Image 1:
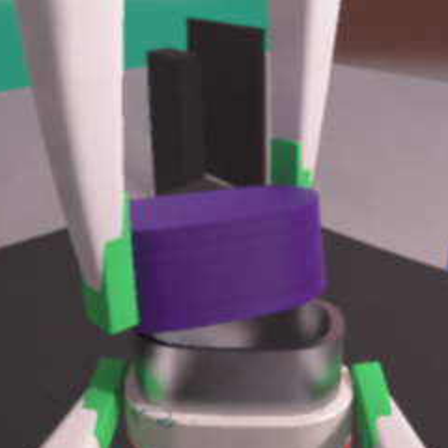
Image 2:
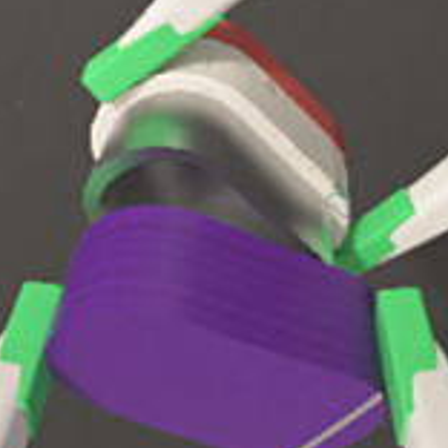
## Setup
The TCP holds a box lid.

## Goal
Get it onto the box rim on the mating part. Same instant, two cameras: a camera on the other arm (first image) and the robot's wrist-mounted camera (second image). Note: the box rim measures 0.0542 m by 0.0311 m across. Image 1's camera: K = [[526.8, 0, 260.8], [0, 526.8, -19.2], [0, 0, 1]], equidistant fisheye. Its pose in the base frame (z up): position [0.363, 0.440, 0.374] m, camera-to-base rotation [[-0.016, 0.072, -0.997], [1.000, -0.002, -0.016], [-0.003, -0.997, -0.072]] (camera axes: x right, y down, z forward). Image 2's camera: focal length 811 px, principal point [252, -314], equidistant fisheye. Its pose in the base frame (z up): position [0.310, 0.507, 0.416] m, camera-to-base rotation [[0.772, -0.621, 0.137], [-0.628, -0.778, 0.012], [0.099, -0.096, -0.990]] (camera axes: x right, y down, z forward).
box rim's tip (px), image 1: [237, 320]
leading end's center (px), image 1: [213, 296]
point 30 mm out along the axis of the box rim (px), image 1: [235, 214]
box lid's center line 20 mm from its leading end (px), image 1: [205, 223]
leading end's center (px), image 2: [227, 291]
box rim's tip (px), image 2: [210, 250]
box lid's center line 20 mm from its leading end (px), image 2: [218, 374]
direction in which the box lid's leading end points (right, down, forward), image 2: [0.05, -0.14, 0.99]
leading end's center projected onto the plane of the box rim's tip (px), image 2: [230, 267]
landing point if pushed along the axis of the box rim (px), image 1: [214, 320]

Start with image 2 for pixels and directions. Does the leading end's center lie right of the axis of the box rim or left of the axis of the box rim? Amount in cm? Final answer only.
right, 0.42 cm

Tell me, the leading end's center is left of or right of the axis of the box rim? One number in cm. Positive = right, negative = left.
0.42

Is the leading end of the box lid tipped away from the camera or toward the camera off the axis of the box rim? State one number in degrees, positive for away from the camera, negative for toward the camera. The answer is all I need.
-5.6

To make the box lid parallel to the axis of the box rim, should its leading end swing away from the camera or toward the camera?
away

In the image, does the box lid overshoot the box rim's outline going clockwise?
No.

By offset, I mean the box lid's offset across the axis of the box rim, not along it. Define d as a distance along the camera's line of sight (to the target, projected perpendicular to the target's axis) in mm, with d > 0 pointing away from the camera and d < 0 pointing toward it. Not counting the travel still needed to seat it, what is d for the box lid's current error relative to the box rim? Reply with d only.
3.9

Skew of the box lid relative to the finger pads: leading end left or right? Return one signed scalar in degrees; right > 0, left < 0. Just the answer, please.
2.7

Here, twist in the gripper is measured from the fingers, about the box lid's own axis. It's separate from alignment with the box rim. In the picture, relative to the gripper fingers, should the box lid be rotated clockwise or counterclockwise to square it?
It should be rotated counterclockwise.

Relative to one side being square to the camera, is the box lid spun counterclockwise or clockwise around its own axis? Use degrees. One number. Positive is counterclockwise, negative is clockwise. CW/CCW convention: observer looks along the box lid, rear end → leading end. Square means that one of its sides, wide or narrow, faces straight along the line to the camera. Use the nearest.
-25.6

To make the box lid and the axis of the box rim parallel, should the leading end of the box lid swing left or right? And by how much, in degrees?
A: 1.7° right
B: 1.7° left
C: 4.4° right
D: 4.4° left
A
